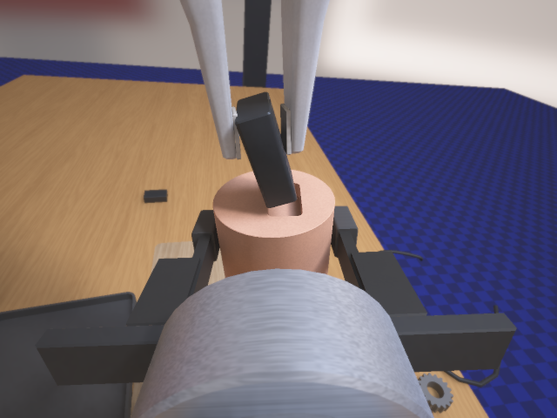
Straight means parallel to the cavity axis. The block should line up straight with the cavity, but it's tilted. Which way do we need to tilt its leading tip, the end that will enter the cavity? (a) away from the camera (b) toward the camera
b
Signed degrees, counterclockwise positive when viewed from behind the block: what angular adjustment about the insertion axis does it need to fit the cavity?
-4
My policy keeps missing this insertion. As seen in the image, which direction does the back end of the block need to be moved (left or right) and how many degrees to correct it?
Right, 14 degrees
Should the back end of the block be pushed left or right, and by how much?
Right, 14°
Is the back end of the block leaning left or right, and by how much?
Left, 14°
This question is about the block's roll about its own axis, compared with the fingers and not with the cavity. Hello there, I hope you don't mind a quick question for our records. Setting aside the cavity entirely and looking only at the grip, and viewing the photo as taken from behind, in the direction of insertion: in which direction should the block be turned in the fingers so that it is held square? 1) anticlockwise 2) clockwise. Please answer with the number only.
1
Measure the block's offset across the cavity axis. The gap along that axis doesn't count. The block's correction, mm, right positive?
2 mm
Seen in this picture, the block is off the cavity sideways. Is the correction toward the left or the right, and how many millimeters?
Toward the right, 2 mm
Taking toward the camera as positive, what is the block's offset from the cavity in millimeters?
1 mm
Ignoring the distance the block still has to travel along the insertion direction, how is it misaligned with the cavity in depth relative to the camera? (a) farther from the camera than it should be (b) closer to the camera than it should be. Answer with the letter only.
b
